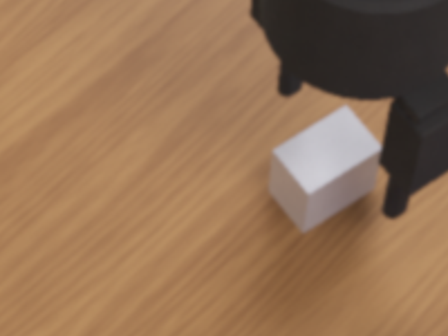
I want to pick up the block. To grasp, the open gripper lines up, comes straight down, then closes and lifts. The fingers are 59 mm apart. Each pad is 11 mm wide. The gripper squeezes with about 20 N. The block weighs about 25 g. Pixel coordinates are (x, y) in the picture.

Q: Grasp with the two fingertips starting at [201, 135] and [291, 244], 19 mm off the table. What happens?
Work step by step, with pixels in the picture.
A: Way in: clear.
Between the pads: nothing. They close 8 mm to the side of it.
Answer: The fingers miss it, and close on air.
